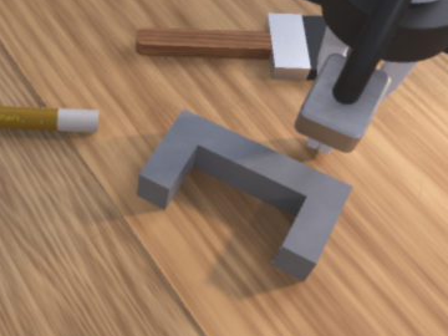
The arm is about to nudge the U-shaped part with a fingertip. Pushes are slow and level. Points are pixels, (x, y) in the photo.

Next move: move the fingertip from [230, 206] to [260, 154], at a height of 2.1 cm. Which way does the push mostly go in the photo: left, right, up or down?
up

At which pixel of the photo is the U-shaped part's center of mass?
[245, 182]

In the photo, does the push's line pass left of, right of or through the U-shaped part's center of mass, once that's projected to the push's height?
Through it

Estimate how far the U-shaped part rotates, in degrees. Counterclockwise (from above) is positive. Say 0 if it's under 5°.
0
